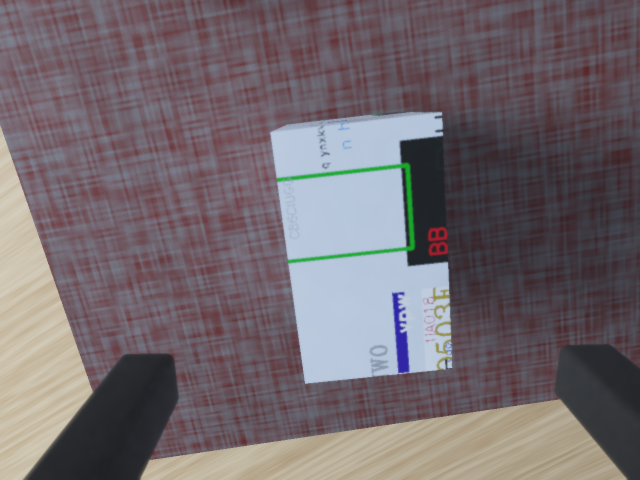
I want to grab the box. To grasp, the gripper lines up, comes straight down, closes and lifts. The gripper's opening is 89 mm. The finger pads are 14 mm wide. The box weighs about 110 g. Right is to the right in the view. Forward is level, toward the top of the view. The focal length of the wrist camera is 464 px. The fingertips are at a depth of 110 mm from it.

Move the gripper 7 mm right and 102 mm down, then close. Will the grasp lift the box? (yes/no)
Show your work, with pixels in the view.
Open fingertips: (259, 250) and (457, 246)
Their height above the table: 43 mm
Way in: clear.
The fingers overlap it by 44 mm from their tips.
Width at the pads: 56 mm
Once gripped, the pads press on it about 5° from head-on.
Weight: about 110 g
Center of mass: (357, 228), 9 mm horizontally from the middle of where it's gripped
The pads can hold that.
Answer: yes

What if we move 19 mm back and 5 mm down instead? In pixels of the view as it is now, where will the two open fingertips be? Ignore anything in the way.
(190, 428) and (534, 421)

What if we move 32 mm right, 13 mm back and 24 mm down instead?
(315, 368) and (618, 362)

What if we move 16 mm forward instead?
(172, 313) and (563, 305)
